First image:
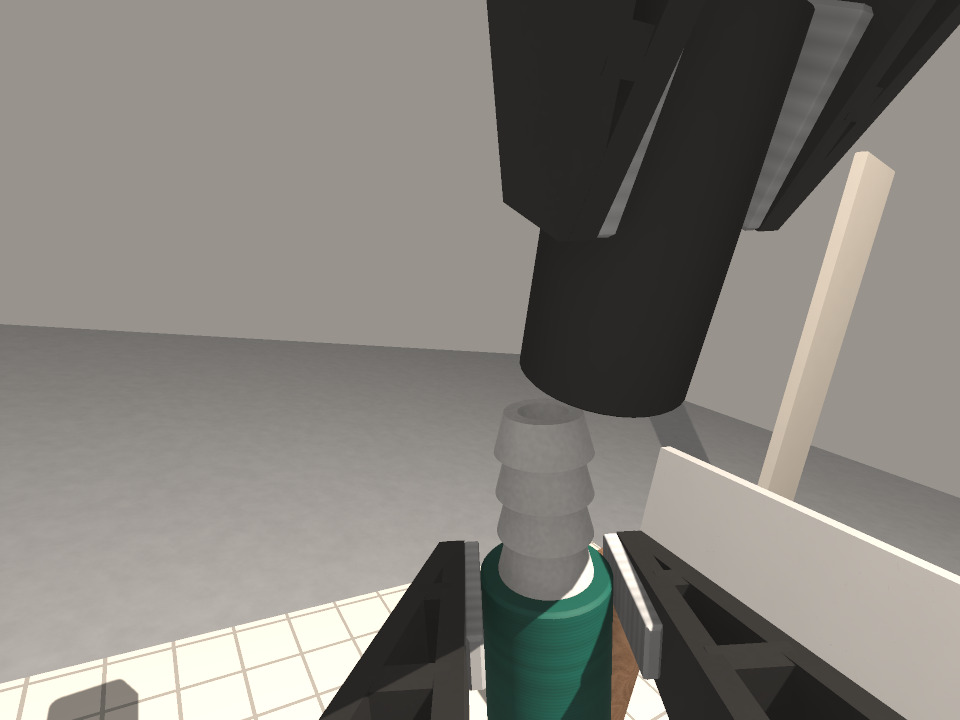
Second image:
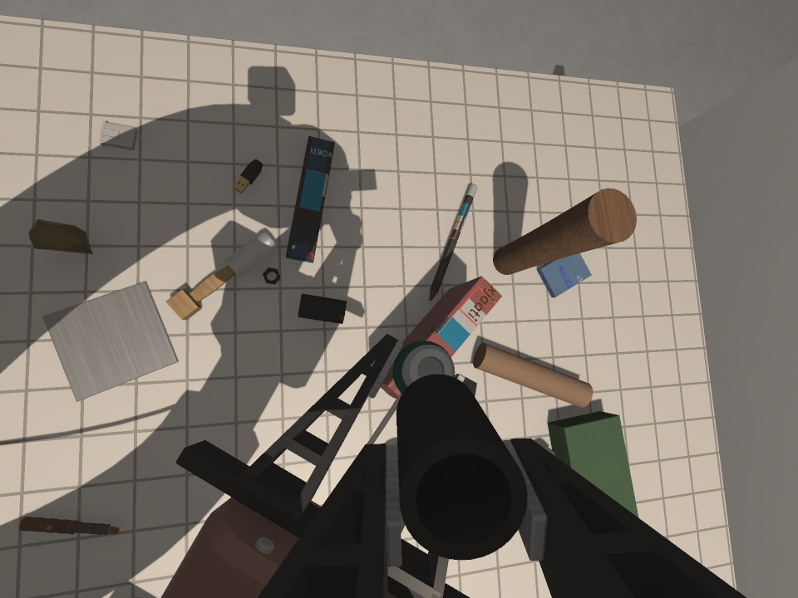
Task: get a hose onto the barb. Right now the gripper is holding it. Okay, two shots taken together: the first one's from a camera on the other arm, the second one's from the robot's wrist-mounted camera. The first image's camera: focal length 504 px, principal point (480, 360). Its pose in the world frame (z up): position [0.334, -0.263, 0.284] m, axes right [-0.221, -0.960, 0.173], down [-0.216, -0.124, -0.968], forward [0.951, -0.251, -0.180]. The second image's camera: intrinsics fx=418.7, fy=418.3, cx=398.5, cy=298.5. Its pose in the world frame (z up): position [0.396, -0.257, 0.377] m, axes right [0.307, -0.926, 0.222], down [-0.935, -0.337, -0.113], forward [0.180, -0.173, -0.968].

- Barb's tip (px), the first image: (542, 410)
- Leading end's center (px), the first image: (600, 373)
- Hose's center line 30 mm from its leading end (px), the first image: (663, 108)
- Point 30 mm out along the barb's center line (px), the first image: (539, 197)
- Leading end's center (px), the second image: (437, 413)
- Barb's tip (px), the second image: (430, 370)
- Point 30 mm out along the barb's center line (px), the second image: (443, 367)
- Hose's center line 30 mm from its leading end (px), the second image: (455, 473)
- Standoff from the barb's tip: 7.8 mm
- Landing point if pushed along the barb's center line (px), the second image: (434, 411)
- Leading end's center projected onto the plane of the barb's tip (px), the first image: (599, 431)
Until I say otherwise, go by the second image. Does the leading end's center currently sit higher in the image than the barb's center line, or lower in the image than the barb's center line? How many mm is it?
Lower, 10.9 mm
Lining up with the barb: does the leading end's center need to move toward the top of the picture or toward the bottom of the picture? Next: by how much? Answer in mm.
Up, 10.9 mm
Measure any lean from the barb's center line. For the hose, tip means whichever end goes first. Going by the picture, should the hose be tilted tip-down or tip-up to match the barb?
tip-down
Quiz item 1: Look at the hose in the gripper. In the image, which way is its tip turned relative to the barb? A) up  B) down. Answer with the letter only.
A
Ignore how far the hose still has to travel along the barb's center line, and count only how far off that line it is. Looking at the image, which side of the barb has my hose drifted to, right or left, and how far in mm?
Right, 0.8 mm
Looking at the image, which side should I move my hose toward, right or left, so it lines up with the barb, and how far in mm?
Left, 0.8 mm
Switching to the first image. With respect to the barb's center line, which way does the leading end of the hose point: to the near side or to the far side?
Far side
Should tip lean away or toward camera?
toward
